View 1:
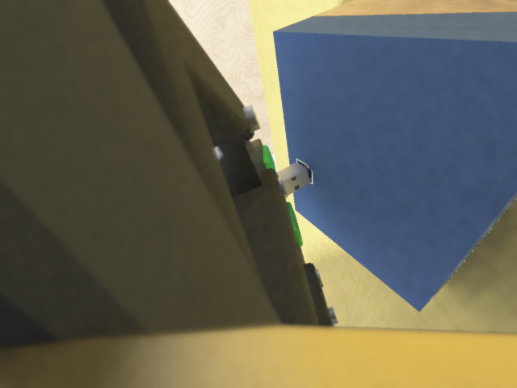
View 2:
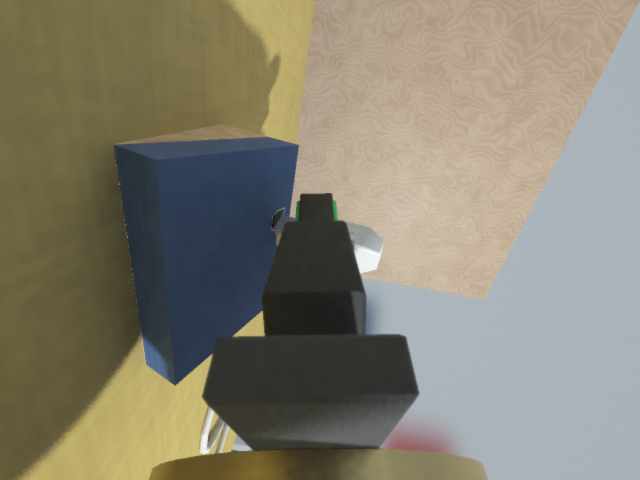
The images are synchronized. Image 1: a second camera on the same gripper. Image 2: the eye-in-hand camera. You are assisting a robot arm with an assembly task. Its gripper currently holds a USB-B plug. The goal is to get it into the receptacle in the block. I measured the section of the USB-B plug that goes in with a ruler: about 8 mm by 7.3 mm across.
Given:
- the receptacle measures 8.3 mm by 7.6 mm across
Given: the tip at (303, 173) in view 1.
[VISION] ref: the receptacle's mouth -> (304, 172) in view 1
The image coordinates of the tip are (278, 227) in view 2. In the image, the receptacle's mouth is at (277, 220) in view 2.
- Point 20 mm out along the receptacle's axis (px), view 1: (262, 199)
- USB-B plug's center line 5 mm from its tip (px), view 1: (292, 180)
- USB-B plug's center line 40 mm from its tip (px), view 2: (376, 254)
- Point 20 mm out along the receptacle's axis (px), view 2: (320, 236)
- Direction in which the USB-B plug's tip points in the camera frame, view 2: [-0.94, -0.25, 0.24]
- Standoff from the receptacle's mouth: 2.2 mm
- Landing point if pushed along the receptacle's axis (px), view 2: (274, 226)
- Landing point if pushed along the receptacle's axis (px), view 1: (308, 170)
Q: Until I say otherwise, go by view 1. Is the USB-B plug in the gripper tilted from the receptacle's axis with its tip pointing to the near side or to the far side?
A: Near side
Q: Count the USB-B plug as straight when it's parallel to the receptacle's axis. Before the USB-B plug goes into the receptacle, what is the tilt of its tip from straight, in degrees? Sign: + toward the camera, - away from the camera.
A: +7°
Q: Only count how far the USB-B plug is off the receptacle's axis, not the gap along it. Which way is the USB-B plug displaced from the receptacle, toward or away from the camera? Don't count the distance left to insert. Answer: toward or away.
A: toward
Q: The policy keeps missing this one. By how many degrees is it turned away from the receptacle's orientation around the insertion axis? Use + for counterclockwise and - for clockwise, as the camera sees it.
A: 21°
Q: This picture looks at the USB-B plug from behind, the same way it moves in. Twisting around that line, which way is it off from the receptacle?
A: Counterclockwise.
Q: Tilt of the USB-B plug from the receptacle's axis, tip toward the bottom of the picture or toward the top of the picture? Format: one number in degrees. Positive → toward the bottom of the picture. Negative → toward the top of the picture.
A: 4
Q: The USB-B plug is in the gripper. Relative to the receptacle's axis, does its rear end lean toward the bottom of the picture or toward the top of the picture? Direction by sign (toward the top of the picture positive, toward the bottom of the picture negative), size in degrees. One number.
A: 4
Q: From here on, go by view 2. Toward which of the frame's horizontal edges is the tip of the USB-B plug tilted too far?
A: Toward the bottom edge
